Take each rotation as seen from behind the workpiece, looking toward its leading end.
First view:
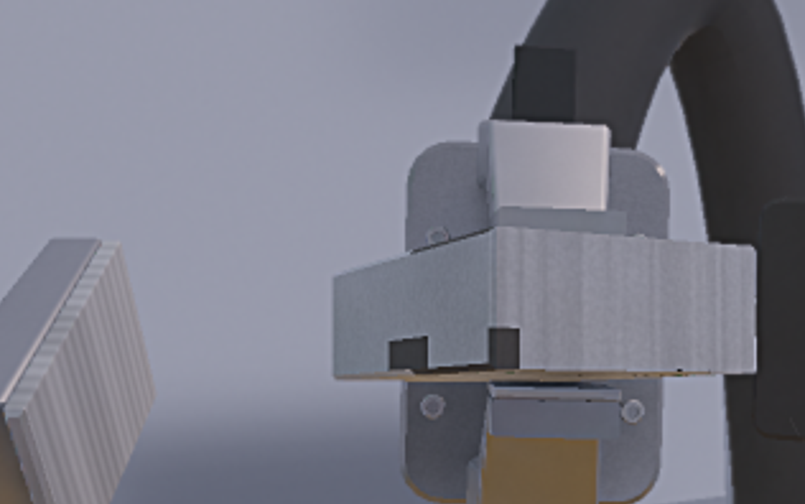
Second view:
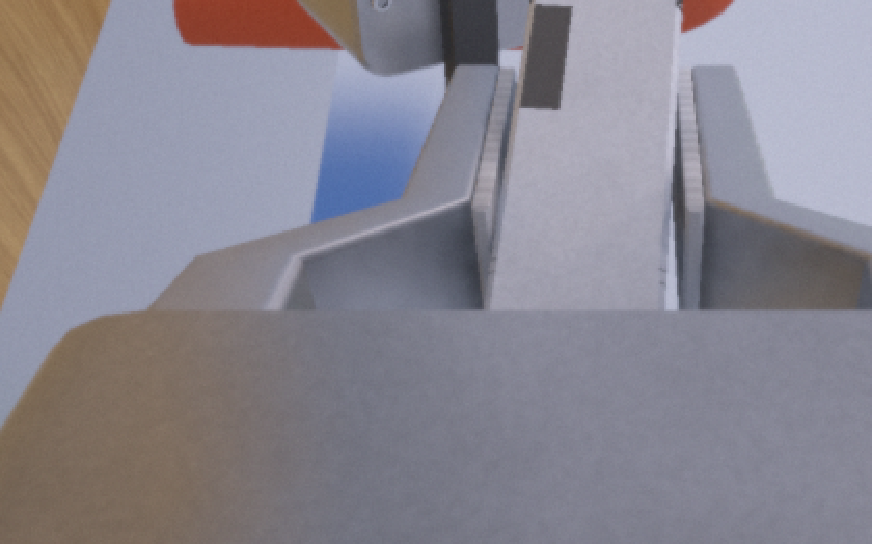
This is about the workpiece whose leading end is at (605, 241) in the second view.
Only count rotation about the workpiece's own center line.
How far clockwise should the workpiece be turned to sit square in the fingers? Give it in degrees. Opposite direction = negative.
-4
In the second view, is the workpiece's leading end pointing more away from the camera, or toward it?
away
